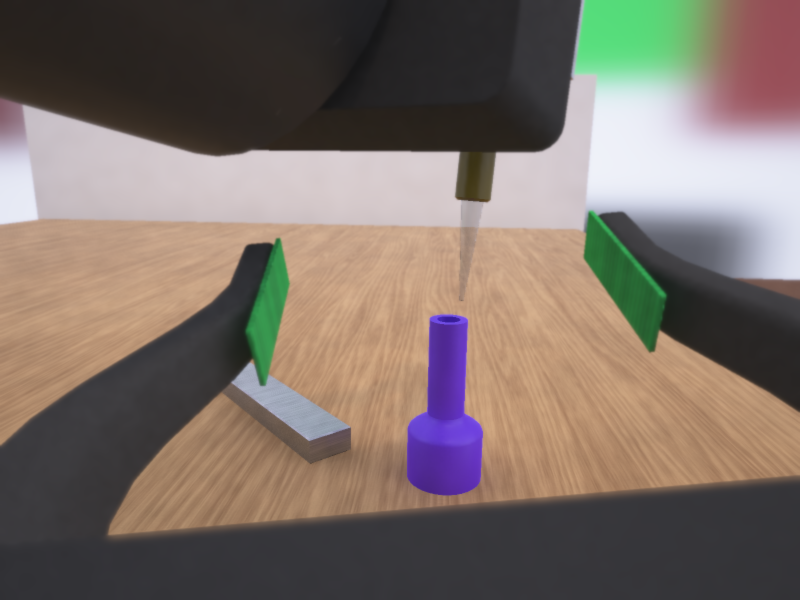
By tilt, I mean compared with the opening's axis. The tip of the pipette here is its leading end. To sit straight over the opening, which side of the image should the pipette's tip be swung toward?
Right
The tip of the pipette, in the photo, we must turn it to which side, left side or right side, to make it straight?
right
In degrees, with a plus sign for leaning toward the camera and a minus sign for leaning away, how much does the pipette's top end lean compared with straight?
-4°
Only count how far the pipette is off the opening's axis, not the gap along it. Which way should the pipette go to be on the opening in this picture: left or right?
left
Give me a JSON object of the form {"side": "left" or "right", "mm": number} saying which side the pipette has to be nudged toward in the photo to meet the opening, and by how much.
{"side": "left", "mm": 4.5}
